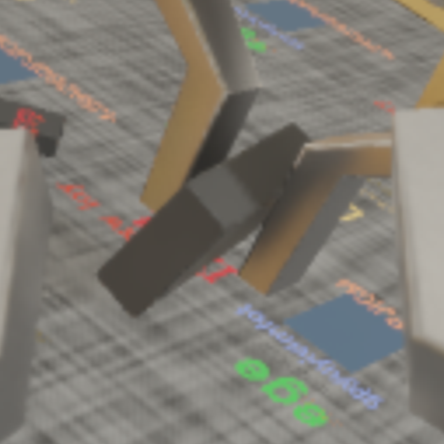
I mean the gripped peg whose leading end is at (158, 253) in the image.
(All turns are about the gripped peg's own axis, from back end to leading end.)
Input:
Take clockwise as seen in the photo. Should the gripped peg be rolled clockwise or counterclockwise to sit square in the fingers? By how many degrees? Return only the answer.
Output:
counterclockwise, 18 degrees
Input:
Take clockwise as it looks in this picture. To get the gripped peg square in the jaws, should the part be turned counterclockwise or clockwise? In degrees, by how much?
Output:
counterclockwise, 18 degrees
